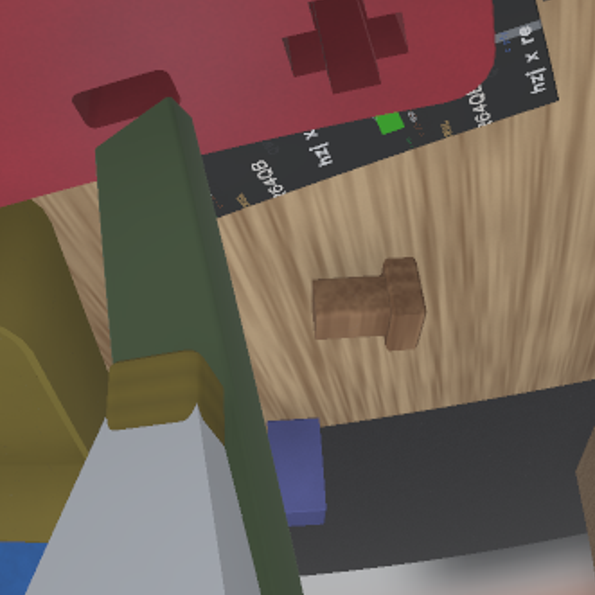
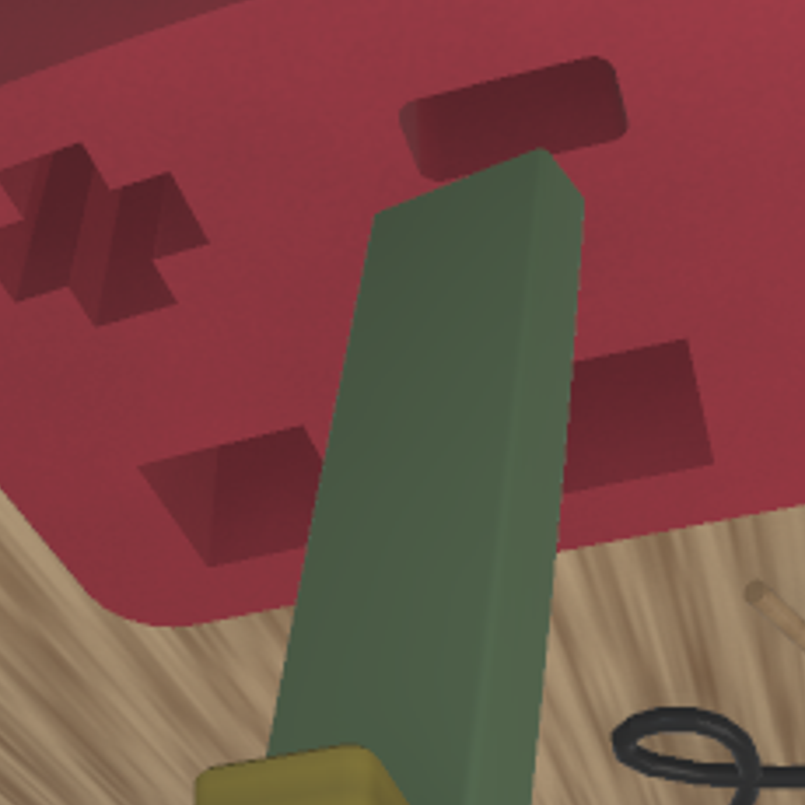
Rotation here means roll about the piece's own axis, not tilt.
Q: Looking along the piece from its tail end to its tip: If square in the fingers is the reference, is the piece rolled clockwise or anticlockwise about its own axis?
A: Anticlockwise
